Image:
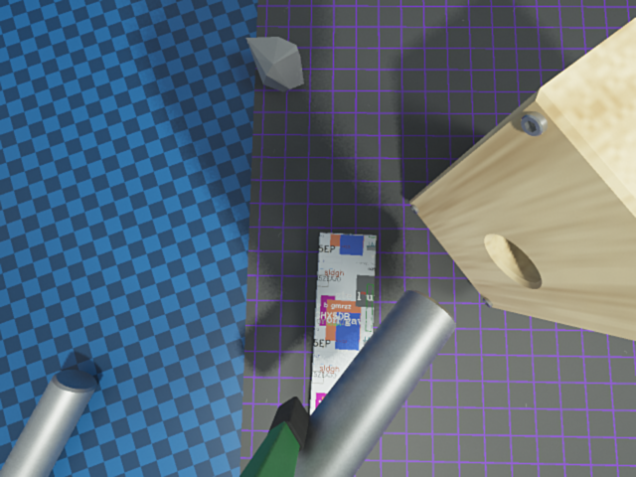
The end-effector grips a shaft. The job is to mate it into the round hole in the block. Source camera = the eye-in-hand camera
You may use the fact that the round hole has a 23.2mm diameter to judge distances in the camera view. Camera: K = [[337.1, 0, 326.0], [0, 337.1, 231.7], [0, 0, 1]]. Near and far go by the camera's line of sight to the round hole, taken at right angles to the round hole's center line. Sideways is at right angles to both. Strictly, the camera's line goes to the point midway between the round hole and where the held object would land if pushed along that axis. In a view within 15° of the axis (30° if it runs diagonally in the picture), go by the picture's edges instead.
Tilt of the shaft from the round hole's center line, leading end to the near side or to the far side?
far side
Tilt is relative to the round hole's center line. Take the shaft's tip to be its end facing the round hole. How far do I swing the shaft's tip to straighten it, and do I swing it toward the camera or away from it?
7.2°, toward the camera
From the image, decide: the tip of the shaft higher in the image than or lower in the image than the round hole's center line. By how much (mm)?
higher, 4.6 mm
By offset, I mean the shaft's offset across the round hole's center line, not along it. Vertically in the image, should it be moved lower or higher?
Lower
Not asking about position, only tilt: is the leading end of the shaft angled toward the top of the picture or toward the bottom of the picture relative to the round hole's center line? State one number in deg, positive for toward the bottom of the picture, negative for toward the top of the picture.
-14.9
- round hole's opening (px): (511, 261)
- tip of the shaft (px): (431, 307)
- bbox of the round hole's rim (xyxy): [487, 237, 537, 285]
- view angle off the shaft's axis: 73.7°
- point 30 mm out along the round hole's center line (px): (451, 307)
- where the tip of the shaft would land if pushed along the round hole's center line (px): (503, 251)
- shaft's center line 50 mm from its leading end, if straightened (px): (327, 386)
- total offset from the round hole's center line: 4.8 mm
